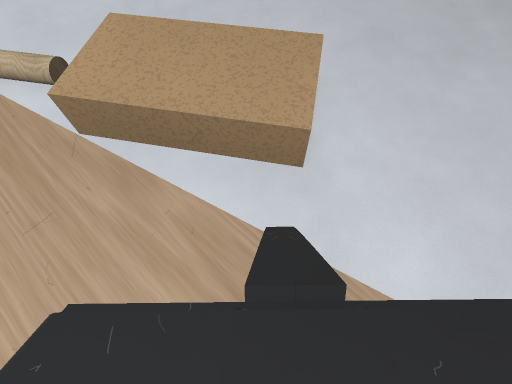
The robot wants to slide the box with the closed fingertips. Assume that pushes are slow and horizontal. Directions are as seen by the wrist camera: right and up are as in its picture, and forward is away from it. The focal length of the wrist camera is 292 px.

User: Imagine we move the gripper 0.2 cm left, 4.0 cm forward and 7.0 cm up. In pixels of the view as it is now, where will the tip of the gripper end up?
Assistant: (271, 111)

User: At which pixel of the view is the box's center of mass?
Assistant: (199, 84)

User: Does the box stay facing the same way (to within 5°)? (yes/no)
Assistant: no
